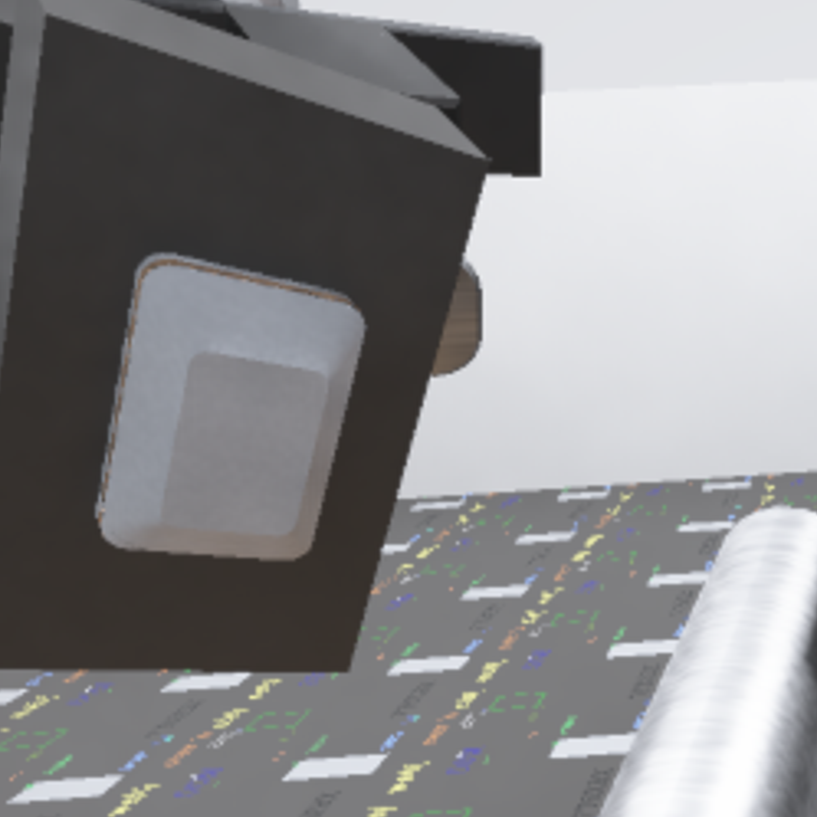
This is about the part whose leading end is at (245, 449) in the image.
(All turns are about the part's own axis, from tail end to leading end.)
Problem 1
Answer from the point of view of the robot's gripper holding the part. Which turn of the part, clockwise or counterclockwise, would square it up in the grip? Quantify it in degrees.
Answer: Clockwise, 16°
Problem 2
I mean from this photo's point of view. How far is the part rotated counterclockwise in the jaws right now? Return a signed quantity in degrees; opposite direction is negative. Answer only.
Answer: -16
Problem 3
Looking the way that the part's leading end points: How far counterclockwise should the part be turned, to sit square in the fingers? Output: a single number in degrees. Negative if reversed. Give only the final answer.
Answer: -16
